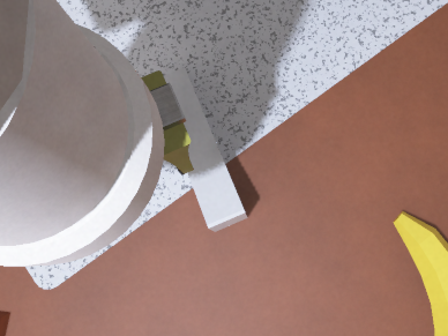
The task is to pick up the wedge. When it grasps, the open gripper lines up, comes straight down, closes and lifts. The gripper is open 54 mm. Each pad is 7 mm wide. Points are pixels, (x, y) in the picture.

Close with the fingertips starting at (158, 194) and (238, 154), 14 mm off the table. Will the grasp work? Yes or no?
Yes
